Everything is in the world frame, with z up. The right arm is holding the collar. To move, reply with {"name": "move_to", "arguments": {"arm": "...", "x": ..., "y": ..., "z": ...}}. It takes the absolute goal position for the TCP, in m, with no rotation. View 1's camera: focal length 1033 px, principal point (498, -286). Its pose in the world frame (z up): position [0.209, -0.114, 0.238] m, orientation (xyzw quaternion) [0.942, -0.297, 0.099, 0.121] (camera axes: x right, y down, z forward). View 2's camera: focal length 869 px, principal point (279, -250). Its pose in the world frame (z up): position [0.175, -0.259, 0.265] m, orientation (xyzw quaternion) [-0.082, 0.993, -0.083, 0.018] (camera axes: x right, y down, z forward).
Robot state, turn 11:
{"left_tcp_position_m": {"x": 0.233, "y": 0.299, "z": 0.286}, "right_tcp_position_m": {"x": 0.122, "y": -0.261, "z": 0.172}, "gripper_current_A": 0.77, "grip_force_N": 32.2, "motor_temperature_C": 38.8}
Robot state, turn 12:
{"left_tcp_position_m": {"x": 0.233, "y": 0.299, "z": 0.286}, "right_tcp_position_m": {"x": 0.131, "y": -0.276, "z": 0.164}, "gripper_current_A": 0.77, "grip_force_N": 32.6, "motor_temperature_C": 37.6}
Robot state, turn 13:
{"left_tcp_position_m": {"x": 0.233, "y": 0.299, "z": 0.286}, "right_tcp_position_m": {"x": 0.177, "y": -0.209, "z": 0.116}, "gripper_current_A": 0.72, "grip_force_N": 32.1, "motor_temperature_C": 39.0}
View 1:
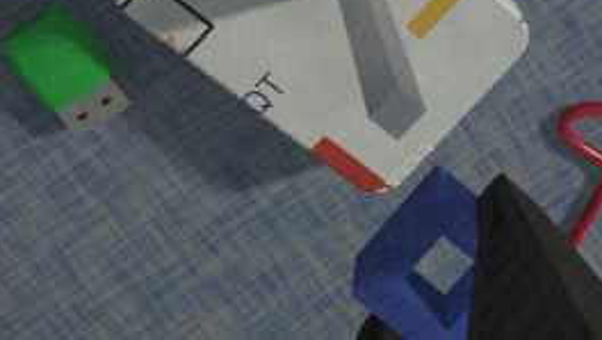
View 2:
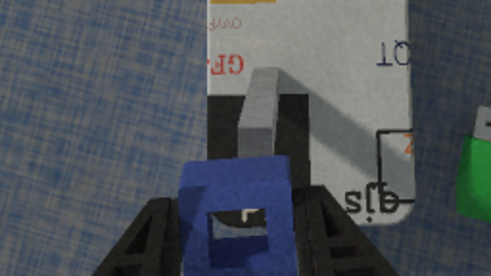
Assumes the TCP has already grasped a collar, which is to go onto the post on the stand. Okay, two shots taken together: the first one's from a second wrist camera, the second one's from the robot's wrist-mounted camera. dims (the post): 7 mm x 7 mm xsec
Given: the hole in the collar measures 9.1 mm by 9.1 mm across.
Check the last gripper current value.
0.72 A
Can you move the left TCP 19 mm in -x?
{"name": "move_to", "arguments": {"arm": "left", "x": 0.214, "y": 0.299, "z": 0.286}}
